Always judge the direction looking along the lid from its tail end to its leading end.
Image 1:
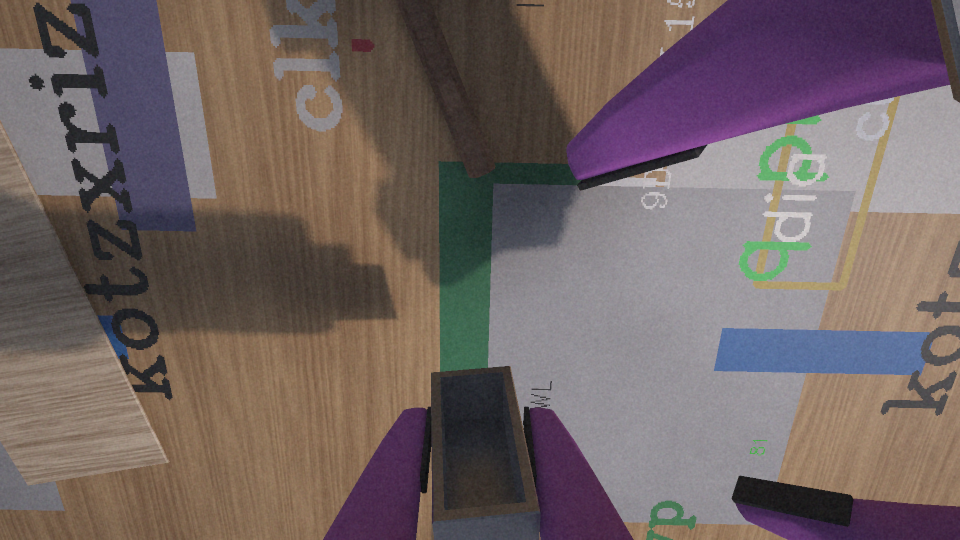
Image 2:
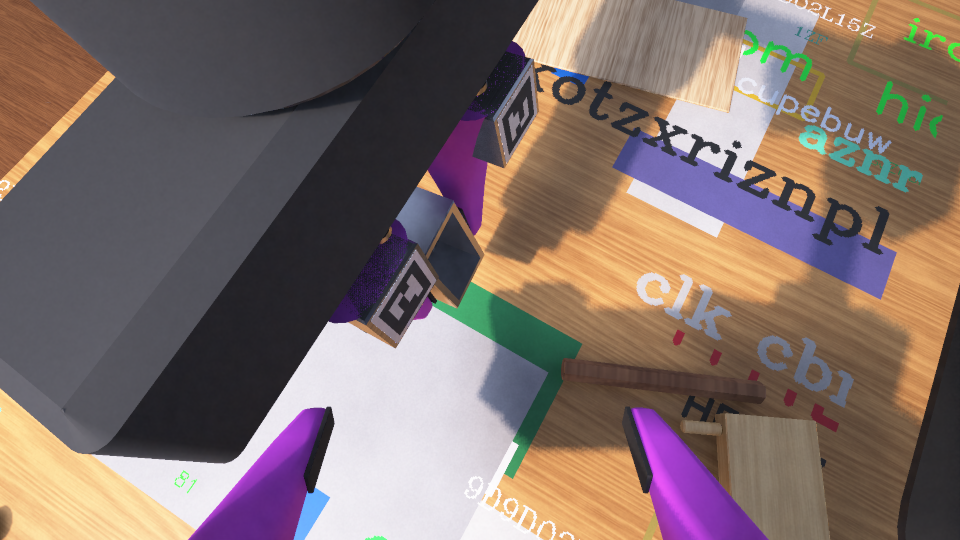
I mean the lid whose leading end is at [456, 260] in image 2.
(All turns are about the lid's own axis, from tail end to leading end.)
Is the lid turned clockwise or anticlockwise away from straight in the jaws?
Clockwise
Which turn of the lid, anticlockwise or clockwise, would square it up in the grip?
Anticlockwise
